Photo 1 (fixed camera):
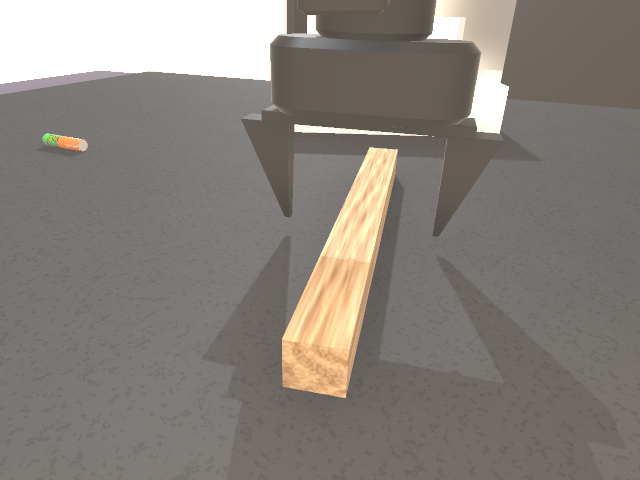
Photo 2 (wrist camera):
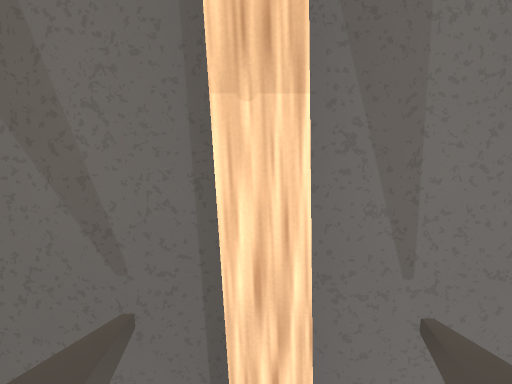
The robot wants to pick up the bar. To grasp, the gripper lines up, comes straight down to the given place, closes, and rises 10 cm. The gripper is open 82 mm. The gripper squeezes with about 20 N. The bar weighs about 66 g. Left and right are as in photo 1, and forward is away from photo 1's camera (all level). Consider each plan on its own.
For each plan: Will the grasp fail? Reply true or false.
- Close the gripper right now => false
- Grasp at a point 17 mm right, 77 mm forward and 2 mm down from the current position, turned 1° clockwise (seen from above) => false
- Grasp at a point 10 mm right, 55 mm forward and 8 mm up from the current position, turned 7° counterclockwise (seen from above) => false
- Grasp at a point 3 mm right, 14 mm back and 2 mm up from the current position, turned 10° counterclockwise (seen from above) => false
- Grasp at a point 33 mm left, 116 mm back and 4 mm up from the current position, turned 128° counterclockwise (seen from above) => true
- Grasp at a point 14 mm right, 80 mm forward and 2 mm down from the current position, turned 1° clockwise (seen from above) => false
